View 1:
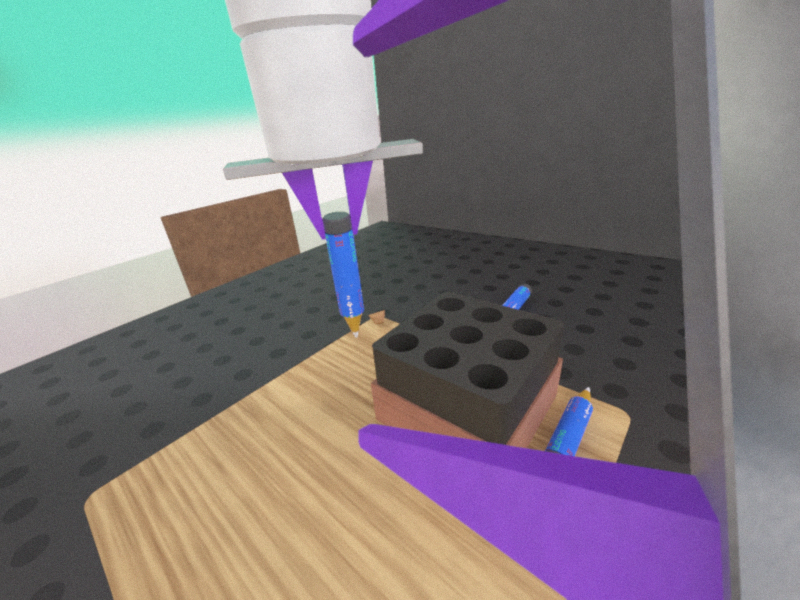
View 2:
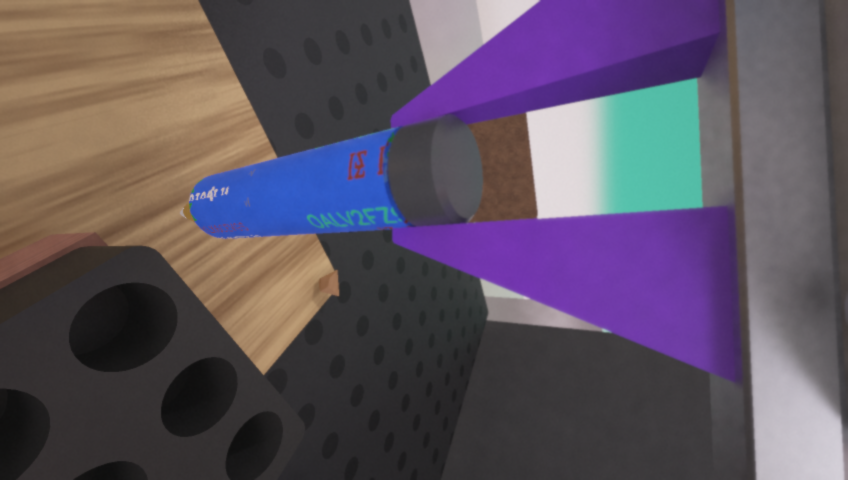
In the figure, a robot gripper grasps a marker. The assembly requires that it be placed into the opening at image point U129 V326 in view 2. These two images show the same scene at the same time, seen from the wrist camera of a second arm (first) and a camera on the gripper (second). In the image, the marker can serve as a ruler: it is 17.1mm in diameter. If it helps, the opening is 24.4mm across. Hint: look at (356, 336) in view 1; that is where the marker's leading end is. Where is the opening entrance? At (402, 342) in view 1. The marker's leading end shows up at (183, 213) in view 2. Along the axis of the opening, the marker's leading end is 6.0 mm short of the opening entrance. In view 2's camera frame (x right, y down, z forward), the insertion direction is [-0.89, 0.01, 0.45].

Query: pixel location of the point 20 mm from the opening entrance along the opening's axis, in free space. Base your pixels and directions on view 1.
(400, 318)

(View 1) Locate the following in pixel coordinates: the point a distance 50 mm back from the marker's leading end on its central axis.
(346, 278)

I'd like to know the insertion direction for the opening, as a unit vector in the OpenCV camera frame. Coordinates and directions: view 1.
[0.09, 0.89, 0.46]

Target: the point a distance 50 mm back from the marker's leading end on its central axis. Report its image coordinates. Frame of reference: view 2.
(288, 197)

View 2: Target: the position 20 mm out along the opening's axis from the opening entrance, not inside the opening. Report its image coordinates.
(168, 334)

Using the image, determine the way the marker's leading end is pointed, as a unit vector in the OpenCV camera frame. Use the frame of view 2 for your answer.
[-0.85, 0.03, 0.53]

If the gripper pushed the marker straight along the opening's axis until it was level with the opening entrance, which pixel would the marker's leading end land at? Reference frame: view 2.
(172, 214)

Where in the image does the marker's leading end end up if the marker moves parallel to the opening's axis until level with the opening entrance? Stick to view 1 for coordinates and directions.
(357, 343)

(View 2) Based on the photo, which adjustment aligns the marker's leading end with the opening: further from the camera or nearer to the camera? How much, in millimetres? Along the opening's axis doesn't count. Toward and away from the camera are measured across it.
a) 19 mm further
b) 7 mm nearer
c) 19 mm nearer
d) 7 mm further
b

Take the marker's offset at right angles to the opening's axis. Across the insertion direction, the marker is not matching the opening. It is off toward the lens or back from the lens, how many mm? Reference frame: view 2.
Back from the lens, 7 mm.

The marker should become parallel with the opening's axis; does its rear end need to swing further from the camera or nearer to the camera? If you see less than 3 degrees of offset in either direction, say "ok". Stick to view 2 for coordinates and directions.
Further

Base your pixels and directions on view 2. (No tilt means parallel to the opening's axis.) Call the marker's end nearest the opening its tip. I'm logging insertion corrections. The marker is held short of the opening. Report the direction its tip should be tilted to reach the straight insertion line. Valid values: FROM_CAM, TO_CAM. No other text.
TO_CAM
